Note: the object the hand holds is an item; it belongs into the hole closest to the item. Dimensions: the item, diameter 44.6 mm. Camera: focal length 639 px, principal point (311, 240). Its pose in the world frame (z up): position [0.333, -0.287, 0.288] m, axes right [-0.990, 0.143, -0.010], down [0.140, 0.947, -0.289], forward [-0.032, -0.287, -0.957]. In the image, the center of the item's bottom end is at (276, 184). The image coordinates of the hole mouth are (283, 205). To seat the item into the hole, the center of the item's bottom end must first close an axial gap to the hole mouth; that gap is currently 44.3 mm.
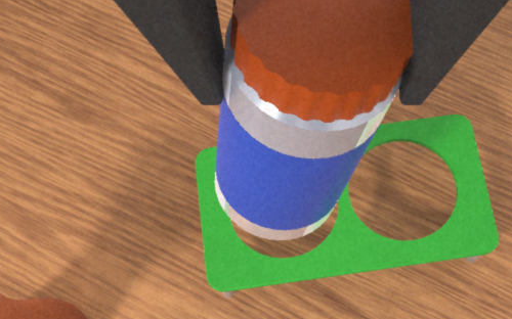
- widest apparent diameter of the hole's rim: 110 px
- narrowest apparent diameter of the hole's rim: 102 px
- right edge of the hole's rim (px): (337, 196)
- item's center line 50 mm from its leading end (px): (297, 113)
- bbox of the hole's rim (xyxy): [228, 154, 338, 257]
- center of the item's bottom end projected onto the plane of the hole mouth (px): (283, 222)
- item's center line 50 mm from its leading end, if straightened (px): (266, 119)
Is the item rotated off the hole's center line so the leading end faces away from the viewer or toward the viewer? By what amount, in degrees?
toward, 1°
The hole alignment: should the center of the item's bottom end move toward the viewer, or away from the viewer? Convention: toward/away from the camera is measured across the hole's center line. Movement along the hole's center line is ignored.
away
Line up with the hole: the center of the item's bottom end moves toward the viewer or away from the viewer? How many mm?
away, 7.9 mm
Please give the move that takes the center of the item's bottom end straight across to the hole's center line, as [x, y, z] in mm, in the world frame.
[-1.2, -7.9, 0.0]
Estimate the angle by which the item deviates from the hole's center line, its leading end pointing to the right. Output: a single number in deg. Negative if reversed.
-11
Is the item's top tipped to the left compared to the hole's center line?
no
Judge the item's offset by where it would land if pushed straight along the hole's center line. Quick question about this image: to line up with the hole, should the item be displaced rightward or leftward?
It should be displaced rightward.
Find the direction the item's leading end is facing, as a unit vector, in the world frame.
[0.19, 0.02, -0.98]
